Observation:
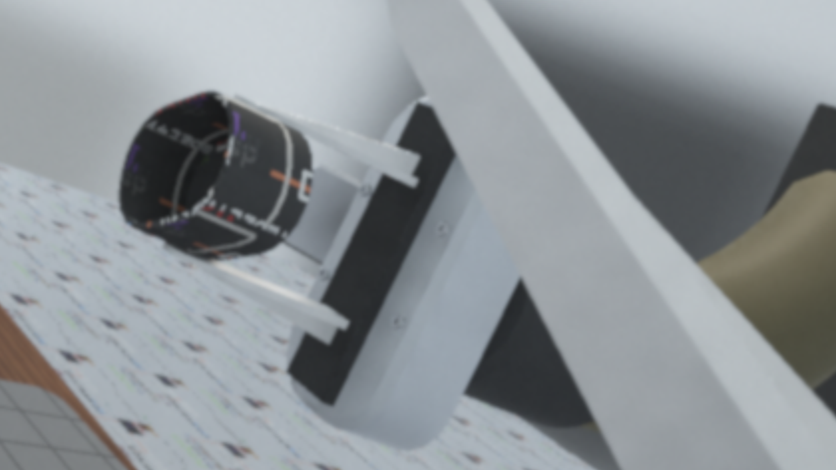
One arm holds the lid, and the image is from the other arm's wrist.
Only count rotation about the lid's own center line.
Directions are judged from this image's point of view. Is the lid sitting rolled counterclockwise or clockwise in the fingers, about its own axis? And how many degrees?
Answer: Counterclockwise, 29°
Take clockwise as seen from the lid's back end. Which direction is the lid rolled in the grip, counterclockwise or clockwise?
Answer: Clockwise
